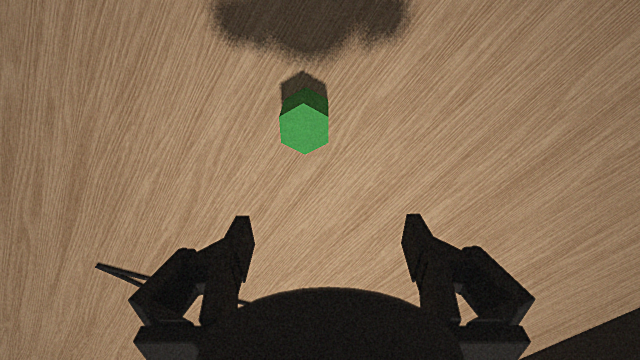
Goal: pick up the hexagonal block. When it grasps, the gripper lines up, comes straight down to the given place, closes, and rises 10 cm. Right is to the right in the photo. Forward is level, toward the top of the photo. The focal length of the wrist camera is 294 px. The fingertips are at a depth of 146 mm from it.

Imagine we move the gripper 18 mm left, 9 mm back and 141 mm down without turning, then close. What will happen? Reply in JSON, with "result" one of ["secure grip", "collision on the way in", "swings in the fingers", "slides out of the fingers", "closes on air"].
{"result": "secure grip"}
